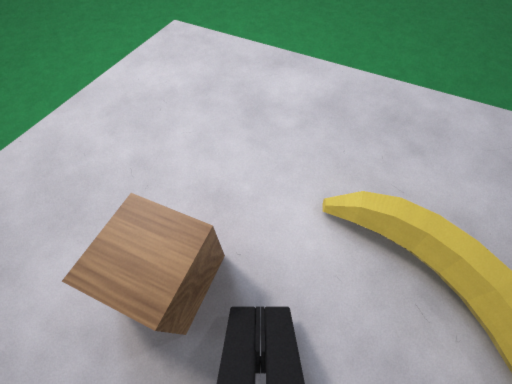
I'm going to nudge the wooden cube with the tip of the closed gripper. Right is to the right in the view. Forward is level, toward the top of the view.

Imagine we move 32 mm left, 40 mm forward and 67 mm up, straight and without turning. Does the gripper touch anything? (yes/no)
yes
